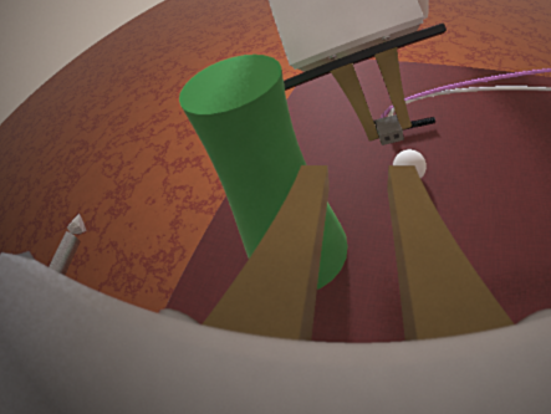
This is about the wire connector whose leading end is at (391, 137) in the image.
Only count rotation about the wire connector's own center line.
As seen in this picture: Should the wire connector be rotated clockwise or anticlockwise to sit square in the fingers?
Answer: anticlockwise
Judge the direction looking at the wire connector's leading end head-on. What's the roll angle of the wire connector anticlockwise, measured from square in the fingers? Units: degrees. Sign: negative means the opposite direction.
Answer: -6.3
